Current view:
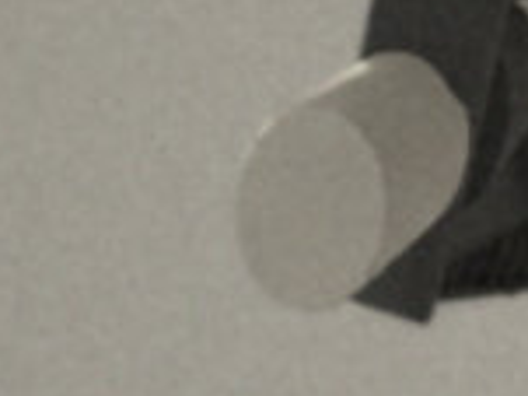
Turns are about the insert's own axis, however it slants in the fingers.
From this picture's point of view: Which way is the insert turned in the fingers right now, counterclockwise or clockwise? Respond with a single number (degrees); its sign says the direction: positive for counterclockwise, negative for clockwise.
7

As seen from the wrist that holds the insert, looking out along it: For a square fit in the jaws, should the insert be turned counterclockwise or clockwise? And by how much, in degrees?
counterclockwise, 7 degrees
